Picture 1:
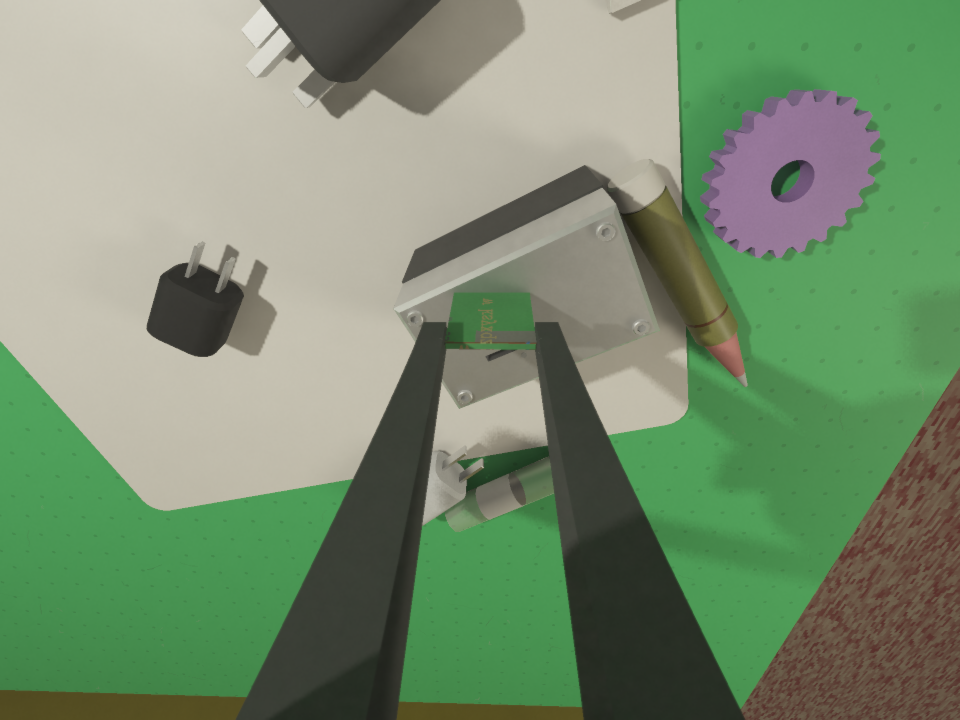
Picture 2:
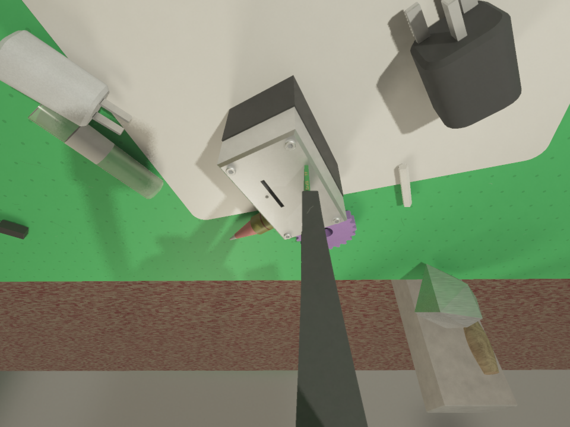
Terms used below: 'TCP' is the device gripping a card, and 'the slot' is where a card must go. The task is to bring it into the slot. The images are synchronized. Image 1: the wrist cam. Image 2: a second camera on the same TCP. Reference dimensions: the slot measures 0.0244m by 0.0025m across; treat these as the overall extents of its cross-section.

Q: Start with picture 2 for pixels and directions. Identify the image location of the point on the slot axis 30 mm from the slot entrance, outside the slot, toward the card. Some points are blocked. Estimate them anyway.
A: [271, 236]

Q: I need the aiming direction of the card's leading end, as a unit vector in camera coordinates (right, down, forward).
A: [0.00, -0.75, 0.66]

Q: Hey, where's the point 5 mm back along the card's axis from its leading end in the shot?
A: [306, 188]

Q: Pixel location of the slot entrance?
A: [272, 194]

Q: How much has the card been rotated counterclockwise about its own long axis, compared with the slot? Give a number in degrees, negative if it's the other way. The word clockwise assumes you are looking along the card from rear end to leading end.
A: -26

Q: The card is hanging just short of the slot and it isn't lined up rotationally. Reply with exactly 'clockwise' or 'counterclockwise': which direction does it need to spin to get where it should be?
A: counterclockwise

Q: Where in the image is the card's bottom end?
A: [305, 182]

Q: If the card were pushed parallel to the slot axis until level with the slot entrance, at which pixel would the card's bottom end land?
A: [305, 181]

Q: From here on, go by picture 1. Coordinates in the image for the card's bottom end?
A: [491, 295]

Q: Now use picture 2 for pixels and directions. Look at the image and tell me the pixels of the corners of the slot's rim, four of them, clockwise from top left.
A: [260, 181], [263, 179], [284, 206], [281, 207]

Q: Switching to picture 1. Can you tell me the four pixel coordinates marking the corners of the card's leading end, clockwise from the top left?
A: [453, 292], [529, 292], [529, 298], [454, 298]

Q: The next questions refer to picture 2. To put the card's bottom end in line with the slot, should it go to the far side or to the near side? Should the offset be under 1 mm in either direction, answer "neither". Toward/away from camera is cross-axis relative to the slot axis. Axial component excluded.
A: Far side

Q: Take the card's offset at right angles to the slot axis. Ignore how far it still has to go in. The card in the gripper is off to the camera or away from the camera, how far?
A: To the camera, 9.5 mm.

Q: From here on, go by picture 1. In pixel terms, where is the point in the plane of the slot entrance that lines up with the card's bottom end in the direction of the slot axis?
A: [491, 294]

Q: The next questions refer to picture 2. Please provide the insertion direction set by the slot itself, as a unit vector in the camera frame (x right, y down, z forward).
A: [0.00, -0.75, 0.66]

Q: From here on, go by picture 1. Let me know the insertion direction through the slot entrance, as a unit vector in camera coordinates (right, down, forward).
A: [0.02, -0.53, 0.85]

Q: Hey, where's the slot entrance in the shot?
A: [519, 345]

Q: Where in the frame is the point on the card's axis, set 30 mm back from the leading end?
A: [490, 342]

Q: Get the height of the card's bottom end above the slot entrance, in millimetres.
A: 0.3 mm

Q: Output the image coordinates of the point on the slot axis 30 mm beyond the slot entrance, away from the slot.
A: [523, 398]
